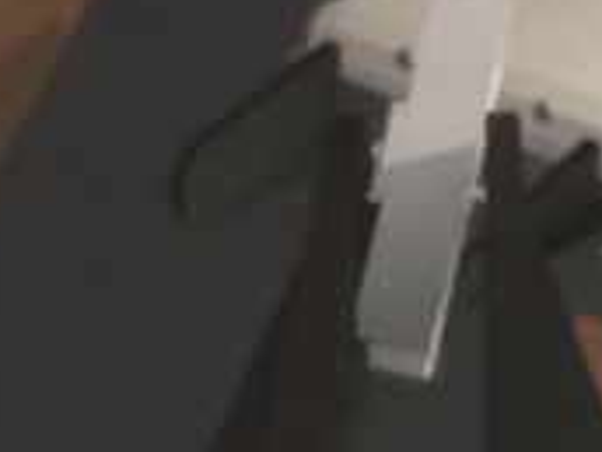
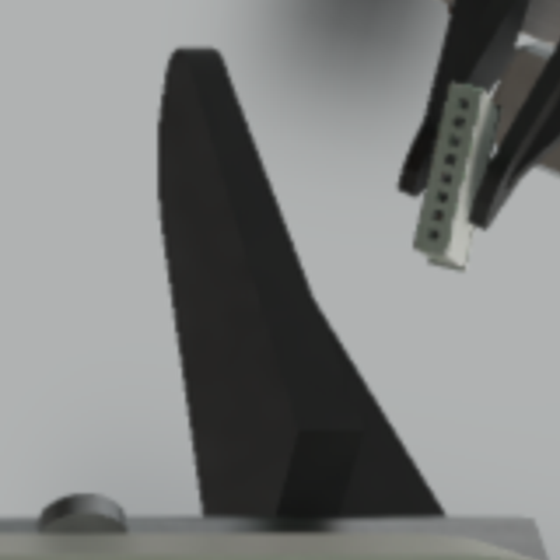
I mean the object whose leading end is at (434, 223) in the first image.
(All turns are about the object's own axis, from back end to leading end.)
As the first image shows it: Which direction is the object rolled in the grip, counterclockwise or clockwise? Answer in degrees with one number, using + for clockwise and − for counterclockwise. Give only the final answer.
13
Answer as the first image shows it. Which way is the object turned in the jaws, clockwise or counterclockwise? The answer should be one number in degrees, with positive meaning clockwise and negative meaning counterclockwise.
13
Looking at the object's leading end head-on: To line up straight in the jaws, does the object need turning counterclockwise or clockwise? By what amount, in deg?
Clockwise, 13°
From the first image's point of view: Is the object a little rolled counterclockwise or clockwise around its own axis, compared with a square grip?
Clockwise
